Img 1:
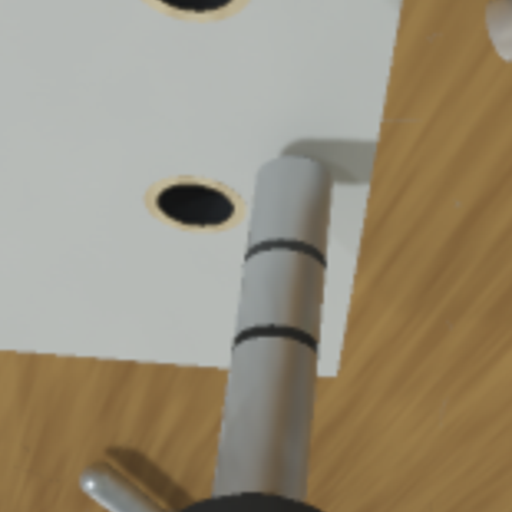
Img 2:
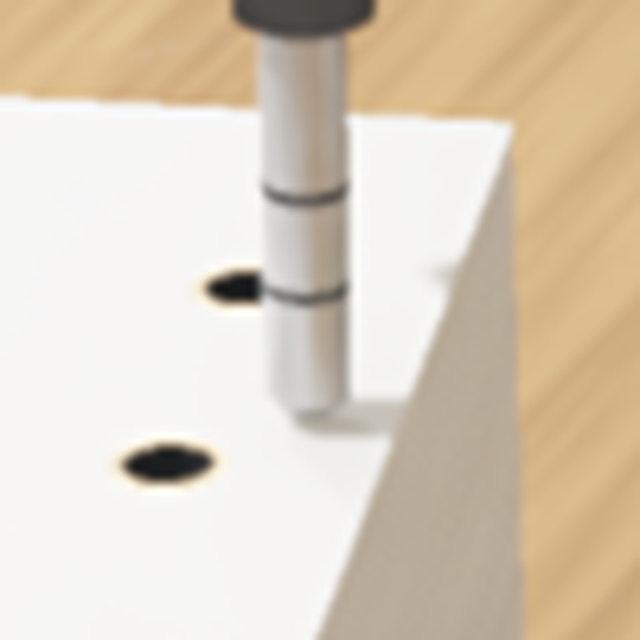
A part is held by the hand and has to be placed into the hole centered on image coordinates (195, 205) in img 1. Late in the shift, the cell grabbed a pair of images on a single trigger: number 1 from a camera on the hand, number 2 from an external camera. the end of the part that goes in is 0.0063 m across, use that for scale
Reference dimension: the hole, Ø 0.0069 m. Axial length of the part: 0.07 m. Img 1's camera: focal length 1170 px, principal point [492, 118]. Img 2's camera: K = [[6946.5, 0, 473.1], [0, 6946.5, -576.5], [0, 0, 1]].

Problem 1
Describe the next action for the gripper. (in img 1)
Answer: Shift the part 8 mm to the left and 9 mm away from the viewer. Then guide it straight in.
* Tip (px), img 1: [295, 170]
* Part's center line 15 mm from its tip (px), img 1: [278, 328]
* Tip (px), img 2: [308, 403]
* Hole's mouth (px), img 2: [167, 464]
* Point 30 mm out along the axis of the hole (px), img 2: [151, 73]
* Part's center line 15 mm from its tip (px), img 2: [306, 209]
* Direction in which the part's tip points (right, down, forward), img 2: [0.00, 0.95, 0.30]
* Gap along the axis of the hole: 1 mm
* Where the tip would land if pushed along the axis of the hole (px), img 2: [309, 417]
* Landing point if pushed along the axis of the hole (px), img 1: [297, 160]
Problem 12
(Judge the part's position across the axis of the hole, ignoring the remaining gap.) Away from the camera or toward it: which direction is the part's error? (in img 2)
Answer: Away from the camera.
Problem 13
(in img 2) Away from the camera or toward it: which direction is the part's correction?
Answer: Toward the camera.
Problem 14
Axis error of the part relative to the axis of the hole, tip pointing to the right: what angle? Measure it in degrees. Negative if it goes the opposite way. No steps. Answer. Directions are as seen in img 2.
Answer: -1
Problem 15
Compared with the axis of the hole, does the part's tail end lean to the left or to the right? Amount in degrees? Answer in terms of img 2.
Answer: Right, 1°
